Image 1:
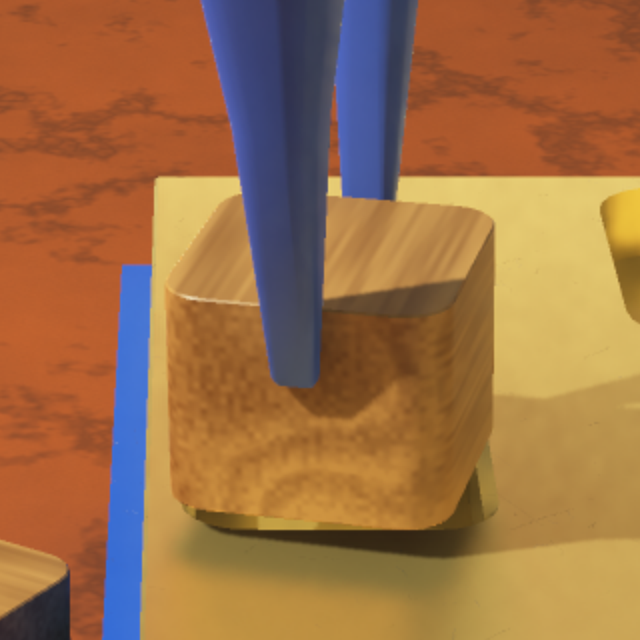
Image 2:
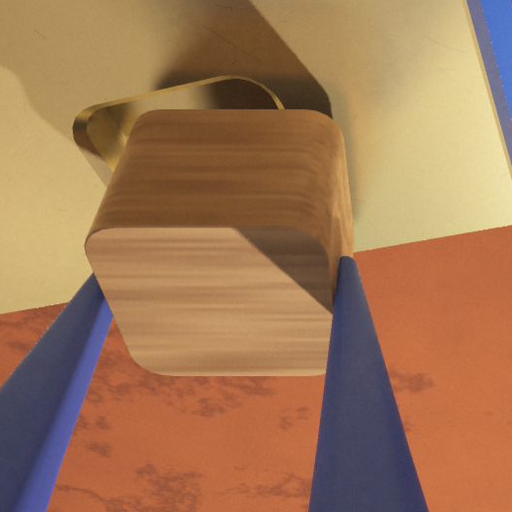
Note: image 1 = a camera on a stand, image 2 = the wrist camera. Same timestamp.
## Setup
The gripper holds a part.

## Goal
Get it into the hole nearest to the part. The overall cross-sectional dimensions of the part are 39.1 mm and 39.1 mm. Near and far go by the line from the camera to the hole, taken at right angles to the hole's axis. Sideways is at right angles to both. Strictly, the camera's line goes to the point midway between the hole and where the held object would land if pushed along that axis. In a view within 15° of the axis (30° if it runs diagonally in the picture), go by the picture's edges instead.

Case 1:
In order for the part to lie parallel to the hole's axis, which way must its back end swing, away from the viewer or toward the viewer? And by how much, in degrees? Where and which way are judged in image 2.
0°
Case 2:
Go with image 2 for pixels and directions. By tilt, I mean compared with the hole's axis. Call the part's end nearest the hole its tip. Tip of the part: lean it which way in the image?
Right
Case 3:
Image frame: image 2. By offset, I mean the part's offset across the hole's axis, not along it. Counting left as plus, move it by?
8.3 mm
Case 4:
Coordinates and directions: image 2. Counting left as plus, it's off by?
-8.3 mm
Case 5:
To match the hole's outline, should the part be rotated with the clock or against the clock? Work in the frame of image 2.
against
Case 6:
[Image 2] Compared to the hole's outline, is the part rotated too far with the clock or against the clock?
with
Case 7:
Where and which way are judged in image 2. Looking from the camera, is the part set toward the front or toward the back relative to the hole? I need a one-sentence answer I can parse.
It is set toward the front.
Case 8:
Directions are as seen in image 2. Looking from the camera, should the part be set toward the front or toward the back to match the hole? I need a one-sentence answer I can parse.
It should be set toward the back.
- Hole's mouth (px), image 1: (336, 463)
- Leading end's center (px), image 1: (334, 459)
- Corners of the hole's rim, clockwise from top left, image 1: (195, 408), (469, 408), (487, 523), (195, 523)
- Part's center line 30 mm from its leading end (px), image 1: (332, 258)
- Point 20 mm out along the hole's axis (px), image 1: (339, 332)
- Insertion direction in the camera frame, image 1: [0.00, 0.91, 0.40]
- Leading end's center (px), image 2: (250, 190)
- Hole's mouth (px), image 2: (209, 179)
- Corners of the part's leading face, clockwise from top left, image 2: (124, 108), (340, 108), (357, 259), (175, 259)
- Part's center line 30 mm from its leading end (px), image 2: (223, 304)
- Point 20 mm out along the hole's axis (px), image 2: (184, 247)
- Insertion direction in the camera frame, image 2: [0.04, -0.72, 0.70]
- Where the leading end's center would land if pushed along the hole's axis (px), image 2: (255, 173)
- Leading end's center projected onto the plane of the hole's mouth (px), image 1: (333, 493)
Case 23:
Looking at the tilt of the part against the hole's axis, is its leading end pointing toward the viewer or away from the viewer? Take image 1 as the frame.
Away
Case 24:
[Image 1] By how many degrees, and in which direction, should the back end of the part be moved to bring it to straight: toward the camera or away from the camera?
2°, away from the camera
